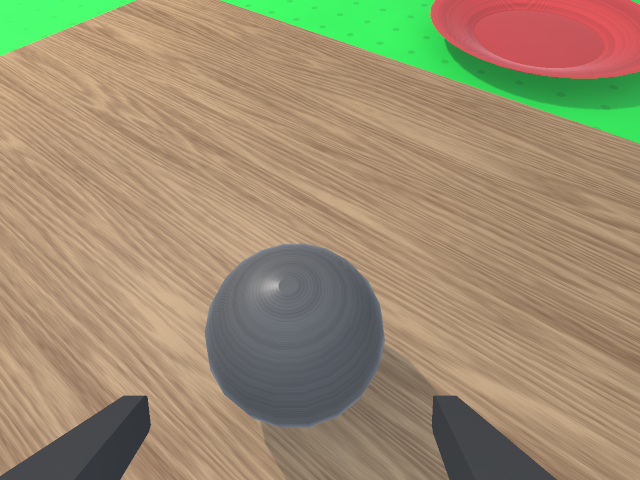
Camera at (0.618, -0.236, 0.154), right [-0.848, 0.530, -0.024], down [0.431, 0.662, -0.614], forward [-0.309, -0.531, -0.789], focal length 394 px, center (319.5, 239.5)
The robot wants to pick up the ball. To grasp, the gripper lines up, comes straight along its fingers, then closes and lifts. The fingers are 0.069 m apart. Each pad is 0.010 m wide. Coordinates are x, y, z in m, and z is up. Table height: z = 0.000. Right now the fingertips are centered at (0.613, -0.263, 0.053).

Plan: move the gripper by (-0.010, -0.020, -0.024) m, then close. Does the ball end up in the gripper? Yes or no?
Yes
